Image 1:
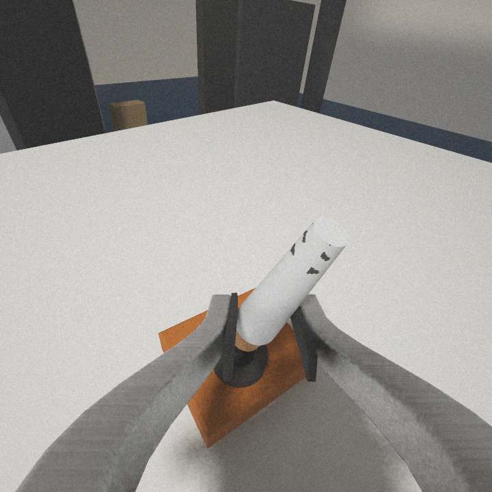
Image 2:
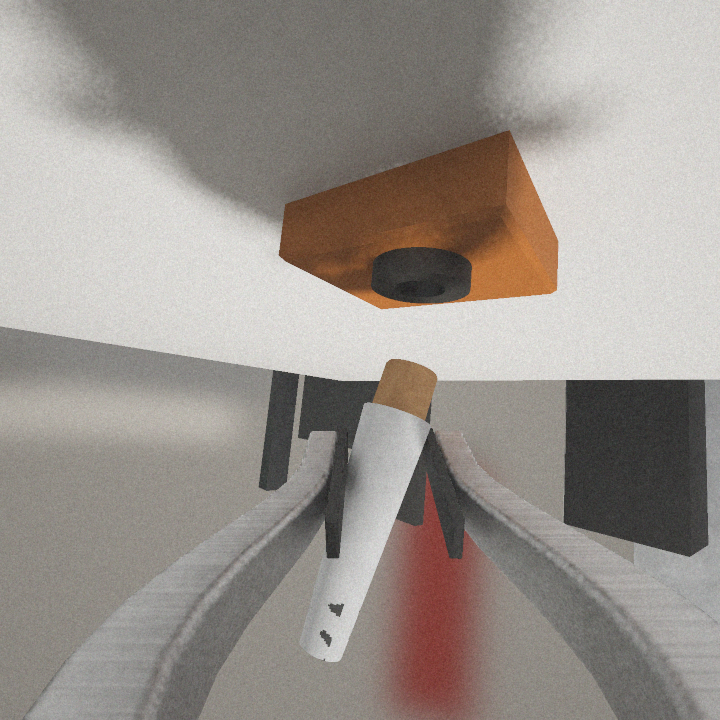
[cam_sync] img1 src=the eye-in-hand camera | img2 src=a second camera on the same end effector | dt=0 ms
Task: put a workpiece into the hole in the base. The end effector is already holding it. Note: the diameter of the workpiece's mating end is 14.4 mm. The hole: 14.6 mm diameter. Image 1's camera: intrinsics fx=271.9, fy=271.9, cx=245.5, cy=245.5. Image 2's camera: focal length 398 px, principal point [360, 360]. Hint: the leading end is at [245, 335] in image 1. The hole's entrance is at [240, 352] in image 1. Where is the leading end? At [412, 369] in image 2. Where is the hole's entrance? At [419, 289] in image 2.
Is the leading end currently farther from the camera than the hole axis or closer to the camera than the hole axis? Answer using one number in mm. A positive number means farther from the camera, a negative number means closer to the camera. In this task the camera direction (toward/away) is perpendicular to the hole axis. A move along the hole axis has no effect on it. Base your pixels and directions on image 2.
-4.7
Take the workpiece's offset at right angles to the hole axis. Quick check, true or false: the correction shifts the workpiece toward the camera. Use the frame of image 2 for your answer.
False
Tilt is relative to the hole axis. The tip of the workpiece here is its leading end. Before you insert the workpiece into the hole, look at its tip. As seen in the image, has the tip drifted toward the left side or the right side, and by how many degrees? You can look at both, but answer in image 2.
The right side, 13 degrees
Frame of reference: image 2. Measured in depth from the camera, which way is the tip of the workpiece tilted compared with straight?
Away from the camera
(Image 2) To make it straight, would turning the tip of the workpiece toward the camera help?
Yes
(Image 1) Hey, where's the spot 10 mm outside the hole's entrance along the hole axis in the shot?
[241, 342]
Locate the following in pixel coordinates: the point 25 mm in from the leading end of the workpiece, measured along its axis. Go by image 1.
[267, 309]
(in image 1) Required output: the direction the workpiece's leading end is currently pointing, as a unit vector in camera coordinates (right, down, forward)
[-0.32, 0.62, 0.72]
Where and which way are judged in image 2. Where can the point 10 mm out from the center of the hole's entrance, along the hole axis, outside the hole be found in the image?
[417, 323]
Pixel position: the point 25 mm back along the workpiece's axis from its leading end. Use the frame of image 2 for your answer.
[382, 460]
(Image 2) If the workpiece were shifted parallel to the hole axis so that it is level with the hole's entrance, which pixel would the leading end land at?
[418, 283]
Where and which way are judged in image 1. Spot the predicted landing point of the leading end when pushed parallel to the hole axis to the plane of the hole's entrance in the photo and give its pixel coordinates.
[241, 362]
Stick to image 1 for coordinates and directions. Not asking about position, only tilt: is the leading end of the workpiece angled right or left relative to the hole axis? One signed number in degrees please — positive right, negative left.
-15
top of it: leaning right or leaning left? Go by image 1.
right
